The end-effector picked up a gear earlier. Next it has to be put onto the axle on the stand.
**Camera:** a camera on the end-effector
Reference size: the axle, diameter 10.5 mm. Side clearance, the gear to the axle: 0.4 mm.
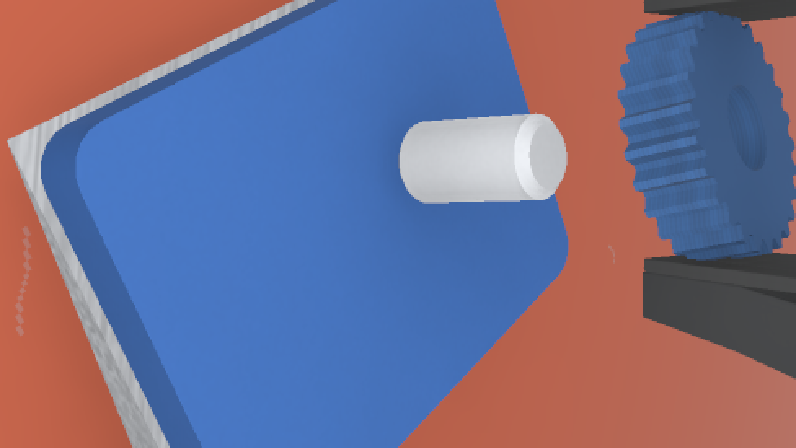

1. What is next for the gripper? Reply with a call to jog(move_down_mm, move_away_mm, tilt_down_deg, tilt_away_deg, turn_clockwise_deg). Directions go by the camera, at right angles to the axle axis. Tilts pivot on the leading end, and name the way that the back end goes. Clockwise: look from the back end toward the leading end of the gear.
jog(0.9, -17.9, 9, -2, 0)
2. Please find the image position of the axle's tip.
(548, 156)
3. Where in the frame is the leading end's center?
(681, 143)
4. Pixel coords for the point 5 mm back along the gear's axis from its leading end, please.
(715, 135)
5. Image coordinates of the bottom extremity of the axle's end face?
(550, 189)
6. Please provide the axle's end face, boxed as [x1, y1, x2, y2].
[529, 123, 566, 189]
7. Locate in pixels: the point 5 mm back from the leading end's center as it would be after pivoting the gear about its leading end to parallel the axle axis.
(715, 141)
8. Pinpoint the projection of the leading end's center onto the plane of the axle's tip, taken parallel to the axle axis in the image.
(623, 146)
